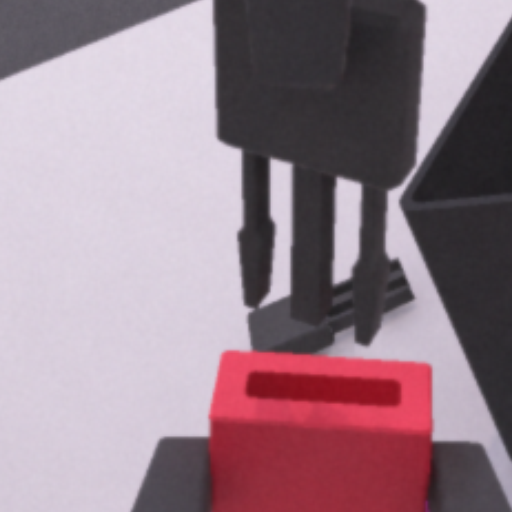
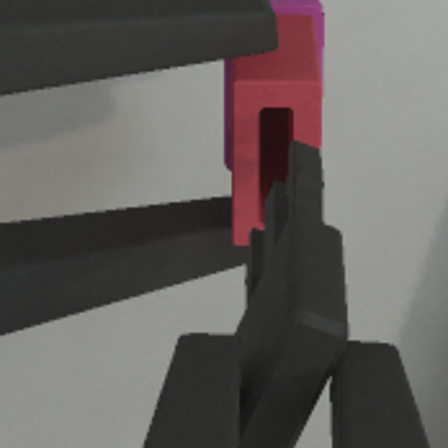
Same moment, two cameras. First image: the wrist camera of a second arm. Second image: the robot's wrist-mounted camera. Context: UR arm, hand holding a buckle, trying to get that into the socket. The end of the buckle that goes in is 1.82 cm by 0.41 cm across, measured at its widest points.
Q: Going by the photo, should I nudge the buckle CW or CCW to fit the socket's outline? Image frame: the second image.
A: Nudge it 21° CCW.
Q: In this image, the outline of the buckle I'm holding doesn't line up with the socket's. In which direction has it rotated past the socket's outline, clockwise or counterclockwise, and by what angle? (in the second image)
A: Clockwise, 21°.
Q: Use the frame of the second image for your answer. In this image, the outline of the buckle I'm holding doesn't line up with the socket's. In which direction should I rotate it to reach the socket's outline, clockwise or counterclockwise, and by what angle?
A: Counterclockwise, 21°.
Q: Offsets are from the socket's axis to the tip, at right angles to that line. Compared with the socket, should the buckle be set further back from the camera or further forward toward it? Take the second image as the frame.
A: Further back
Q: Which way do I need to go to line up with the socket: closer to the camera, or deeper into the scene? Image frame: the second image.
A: Deeper into the scene.
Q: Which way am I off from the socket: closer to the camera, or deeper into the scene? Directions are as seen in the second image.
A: Closer to the camera.
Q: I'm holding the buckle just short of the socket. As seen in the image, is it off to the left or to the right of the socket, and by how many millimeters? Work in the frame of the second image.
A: To the right, 1.0 mm
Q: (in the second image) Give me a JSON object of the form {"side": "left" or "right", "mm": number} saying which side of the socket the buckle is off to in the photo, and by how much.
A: {"side": "right", "mm": 1.0}
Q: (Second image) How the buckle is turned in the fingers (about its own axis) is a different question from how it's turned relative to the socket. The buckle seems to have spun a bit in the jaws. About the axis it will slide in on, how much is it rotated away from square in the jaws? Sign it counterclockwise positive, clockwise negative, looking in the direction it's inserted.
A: -19°
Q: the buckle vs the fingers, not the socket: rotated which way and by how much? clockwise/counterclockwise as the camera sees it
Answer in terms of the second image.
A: clockwise, 19°
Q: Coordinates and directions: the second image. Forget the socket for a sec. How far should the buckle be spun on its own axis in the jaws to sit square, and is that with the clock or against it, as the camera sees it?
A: 19 degrees against the clock
